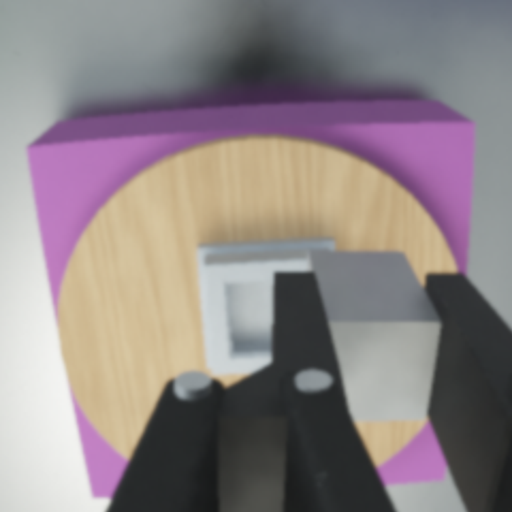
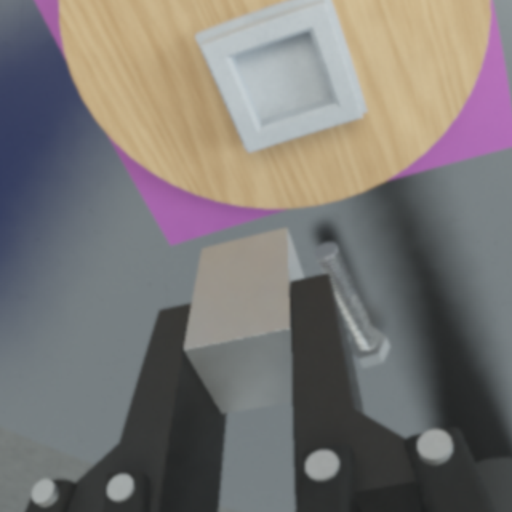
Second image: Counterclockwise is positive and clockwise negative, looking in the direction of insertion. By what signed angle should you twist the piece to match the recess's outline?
+3°
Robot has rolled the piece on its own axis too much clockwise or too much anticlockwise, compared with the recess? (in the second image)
clockwise
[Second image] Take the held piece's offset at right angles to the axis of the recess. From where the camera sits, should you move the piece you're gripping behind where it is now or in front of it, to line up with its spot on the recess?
In front
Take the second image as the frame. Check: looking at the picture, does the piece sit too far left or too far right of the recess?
Too far left
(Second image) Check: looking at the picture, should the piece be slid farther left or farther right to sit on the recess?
Farther right
